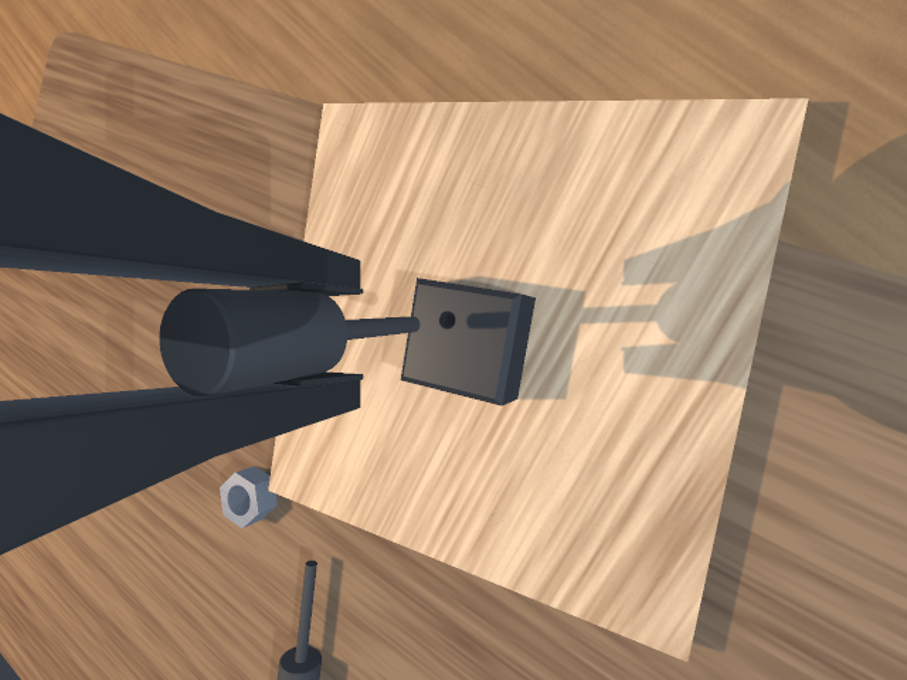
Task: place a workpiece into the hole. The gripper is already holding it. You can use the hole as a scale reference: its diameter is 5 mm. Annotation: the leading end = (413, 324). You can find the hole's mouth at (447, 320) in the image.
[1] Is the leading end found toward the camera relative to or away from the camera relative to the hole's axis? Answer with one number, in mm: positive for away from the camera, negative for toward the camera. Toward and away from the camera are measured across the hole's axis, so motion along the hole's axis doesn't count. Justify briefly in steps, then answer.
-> Leading end at (413, 324), hole at (447, 320)
Gap along the axis ≈ 13.0 mm
Pushed straight in, it lands at (434, 325)
Its miss has a component of 12.4 px away from the camera
Scale that way ≈ 3.17 px/mm
Offset = 12.4 / 3.17 = 3.9 mm
Answer: +3.9
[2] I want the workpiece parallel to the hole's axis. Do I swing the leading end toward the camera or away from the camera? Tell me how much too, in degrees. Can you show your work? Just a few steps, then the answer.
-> If it were straight, the workpiece would be seen about 28° from end-on
It's seen about 30° from end-on
Its back end leans 30 - 28 = 2° away from the camera, so its leading end points toward the camera
Answer: away, 2°
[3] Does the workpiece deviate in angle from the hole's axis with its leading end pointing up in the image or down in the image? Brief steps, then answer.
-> Leading end at (413, 324)
50 mm back along its center line: (265, 337)
If it were straight, that would be at (268, 318)
The difference has a component of 18.6 px down in the image
At about 6.01 px/mm, that's 18.6 / 6.01 = 3.1 mm
Its back end leans asin(3.1 / 50) = 4° that way, so its leading end points up in the image
Answer: up
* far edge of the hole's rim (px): (439, 319)
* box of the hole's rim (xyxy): [439, 311, 455, 328]
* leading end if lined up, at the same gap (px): (426, 318)
